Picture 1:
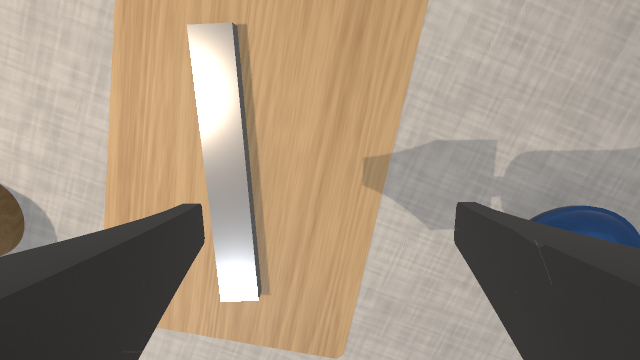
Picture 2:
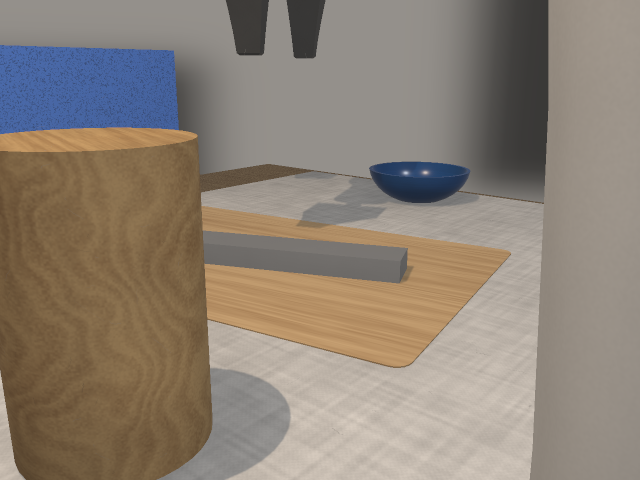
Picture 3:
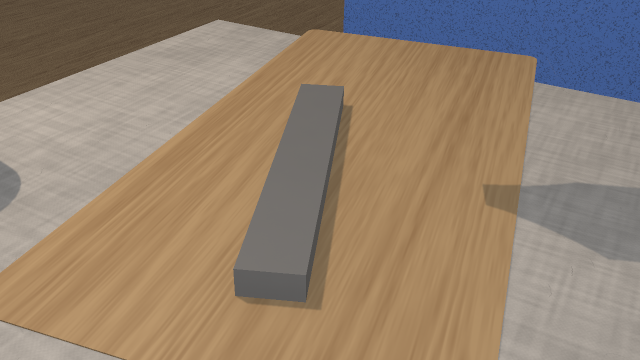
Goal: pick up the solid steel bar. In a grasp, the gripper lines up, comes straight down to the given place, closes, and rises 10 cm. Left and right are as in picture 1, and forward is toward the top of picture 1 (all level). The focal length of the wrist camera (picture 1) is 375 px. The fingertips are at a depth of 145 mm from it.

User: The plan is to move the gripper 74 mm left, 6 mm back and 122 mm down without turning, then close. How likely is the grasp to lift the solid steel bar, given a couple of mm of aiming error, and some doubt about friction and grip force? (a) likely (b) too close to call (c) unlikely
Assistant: b

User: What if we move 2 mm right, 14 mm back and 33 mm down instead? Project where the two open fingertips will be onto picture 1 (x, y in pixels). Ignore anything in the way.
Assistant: (231, 225) and (433, 225)

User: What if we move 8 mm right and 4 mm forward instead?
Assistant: (222, 212) and (476, 211)
